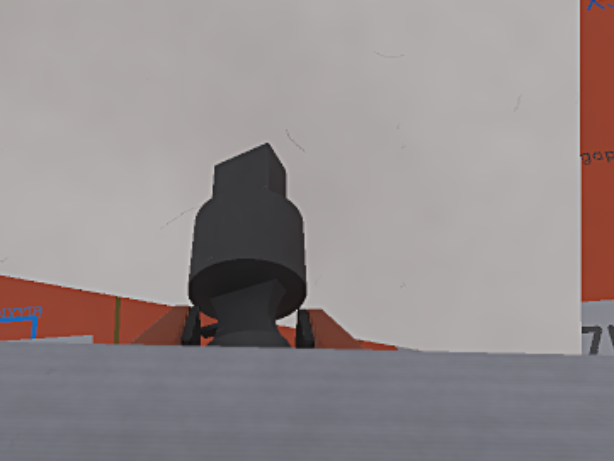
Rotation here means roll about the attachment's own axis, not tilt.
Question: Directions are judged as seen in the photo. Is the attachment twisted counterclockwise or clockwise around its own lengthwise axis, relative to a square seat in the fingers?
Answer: Counterclockwise
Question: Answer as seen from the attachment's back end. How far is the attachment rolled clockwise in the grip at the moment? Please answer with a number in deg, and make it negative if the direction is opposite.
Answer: -30
